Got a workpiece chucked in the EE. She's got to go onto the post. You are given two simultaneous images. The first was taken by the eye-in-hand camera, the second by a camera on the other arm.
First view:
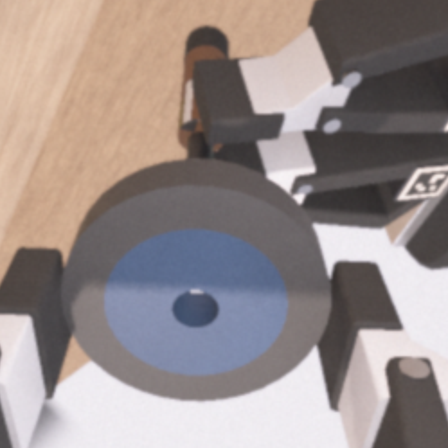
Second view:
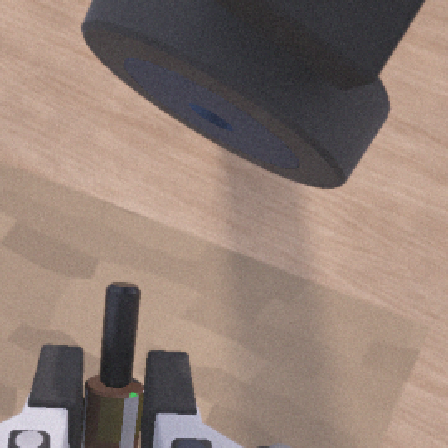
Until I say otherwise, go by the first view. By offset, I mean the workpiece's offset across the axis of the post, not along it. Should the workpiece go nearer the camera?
No
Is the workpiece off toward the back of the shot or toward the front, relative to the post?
Toward the front
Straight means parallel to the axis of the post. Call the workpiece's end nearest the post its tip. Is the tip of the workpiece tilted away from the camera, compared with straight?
Yes
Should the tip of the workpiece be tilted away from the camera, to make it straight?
No
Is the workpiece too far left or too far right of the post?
right
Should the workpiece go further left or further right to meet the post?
left
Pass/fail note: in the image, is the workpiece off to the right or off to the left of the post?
Off to the right
